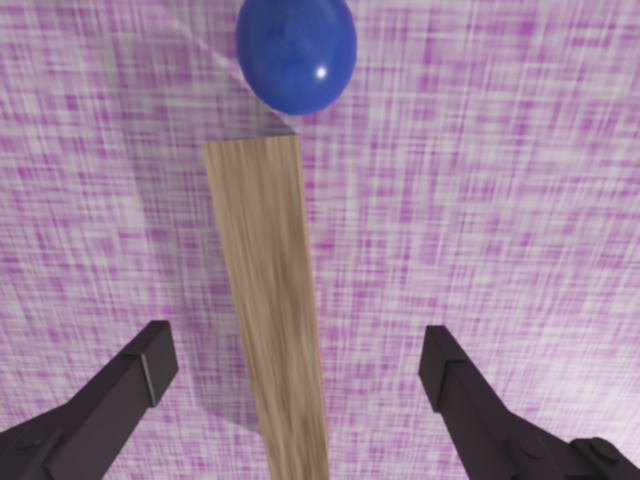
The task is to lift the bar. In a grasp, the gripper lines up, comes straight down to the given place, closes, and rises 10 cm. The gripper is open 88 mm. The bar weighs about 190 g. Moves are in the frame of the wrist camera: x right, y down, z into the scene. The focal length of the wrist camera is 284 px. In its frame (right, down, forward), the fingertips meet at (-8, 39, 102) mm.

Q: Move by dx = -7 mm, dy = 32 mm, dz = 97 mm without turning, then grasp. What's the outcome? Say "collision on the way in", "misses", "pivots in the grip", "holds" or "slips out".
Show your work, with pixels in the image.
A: Open fingertips: (235, 339) and (361, 341)
Their height above the table: 2 mm
Way in: clear.
The fingers overlap it by 29 mm from their tips.
Width at the pads: 44 mm
Once gripped, the pads press on it about 5° from head-on.
Weight: about 190 g
Center of mass: (284, 336), 15 mm horizontally from the middle of where it's gripped
The pads can hold that.
Answer: holds

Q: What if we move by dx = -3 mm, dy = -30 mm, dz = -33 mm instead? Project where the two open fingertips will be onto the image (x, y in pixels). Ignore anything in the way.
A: (94, 271) and (458, 277)

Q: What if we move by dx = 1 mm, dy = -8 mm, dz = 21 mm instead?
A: (201, 308) and (405, 312)

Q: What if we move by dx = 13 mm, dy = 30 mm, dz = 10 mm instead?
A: (221, 412) and (446, 416)

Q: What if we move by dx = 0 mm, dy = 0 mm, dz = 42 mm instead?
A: (217, 315) and (391, 318)

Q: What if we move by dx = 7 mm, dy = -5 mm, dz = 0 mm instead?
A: (194, 332) and (440, 336)

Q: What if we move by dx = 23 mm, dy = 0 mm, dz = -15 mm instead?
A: (226, 363) and (513, 368)

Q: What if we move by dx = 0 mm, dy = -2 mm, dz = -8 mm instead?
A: (162, 350) and (429, 354)
